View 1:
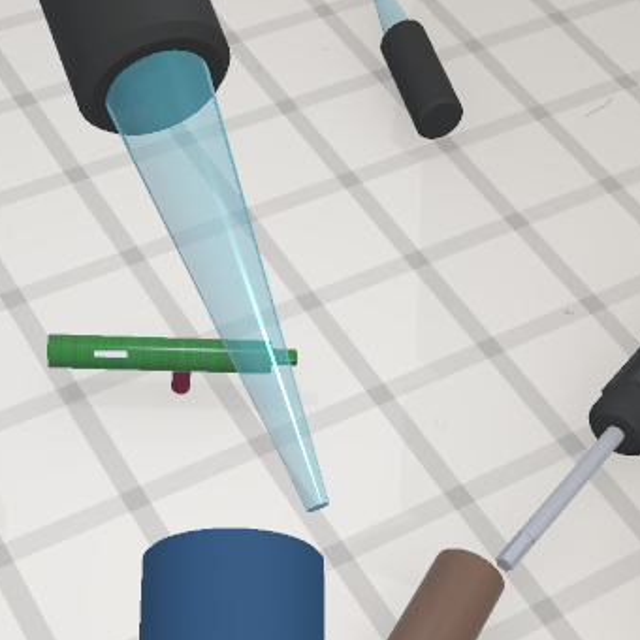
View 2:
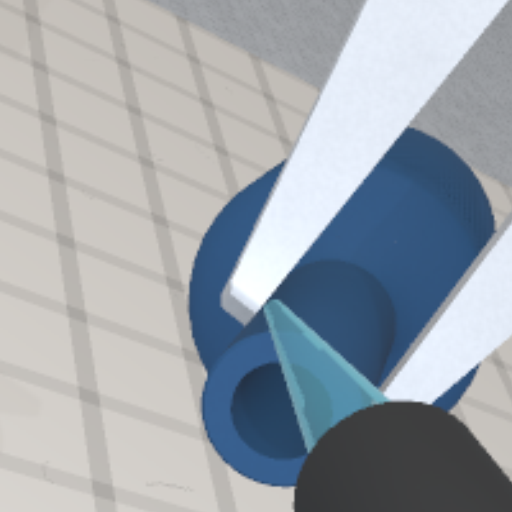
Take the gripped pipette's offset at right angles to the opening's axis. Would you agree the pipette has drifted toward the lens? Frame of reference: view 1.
Yes
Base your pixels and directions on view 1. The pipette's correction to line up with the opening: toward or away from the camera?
Away
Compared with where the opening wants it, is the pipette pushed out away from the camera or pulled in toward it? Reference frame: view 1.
Pulled in
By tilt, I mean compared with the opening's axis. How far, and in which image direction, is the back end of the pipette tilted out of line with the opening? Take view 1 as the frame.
20.2° to the left
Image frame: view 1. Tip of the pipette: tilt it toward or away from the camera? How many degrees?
Toward, 8.3°
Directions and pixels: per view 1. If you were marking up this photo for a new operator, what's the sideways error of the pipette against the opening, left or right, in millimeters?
Right, 8 mm
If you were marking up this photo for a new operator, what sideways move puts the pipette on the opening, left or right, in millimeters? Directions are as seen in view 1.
Left, 8 mm
